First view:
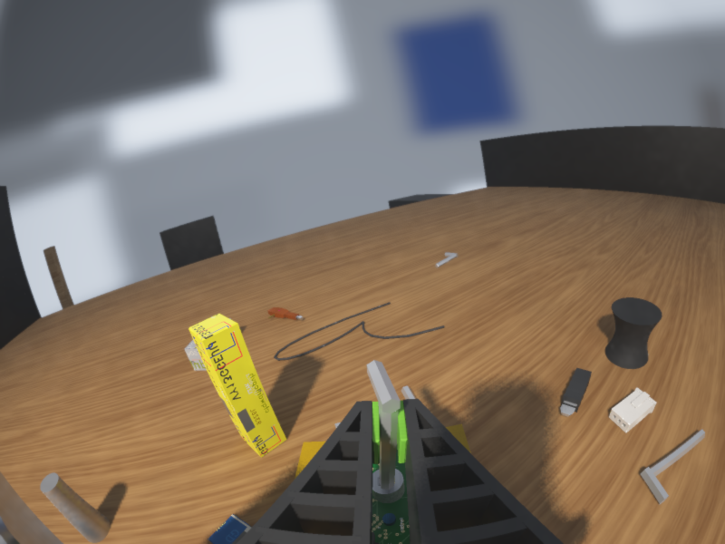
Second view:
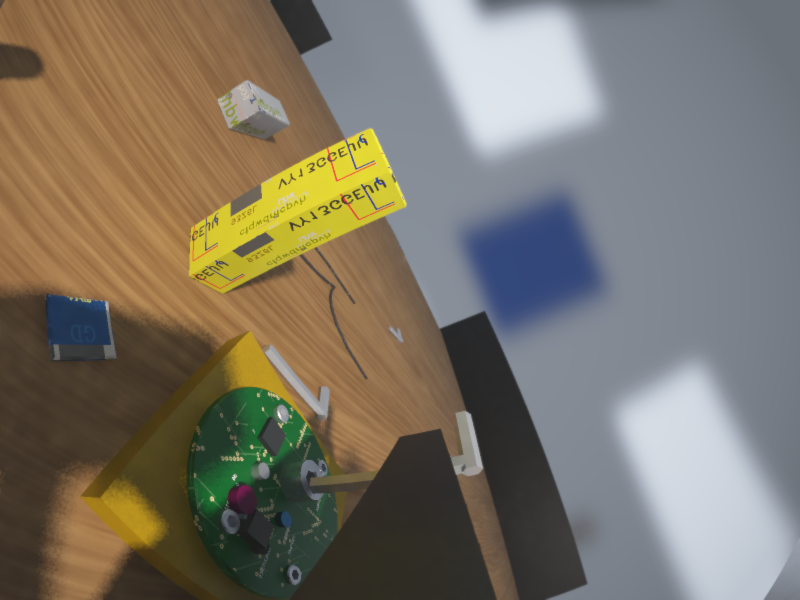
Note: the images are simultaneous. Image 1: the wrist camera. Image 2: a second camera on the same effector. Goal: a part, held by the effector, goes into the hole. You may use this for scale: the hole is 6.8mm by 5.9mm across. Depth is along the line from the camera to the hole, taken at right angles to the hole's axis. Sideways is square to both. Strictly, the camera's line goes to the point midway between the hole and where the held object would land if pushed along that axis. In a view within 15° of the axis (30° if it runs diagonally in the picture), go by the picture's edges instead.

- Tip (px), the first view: [386, 484]
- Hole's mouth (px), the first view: [386, 480]
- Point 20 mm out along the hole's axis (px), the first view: [379, 451]
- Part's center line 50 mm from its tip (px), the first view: [388, 394]
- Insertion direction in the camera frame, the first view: [0.19, 0.94, 0.29]
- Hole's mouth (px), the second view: [313, 479]
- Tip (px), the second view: [312, 485]
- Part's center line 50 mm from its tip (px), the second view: [477, 460]
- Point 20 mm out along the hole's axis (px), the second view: [370, 467]
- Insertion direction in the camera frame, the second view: [-0.91, 0.37, 0.17]
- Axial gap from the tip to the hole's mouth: 0 mm
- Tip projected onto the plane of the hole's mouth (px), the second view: [311, 485]
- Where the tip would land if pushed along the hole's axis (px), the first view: [386, 485]
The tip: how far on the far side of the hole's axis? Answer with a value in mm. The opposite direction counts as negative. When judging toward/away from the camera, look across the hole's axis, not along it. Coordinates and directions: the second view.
-2
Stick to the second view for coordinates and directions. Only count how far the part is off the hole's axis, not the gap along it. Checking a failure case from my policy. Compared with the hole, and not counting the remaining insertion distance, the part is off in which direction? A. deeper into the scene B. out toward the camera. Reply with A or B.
B
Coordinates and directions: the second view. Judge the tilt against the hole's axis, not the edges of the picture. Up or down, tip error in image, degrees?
Up 6°
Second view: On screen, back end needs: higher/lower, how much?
Higher, 6°
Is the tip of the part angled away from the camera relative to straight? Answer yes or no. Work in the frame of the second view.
no
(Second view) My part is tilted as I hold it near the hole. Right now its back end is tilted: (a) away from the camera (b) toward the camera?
a
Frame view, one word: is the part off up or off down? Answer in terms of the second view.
down
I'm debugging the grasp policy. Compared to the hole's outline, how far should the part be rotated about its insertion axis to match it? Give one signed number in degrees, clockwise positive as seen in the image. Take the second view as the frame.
13°
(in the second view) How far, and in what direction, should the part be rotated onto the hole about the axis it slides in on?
13 degrees clockwise
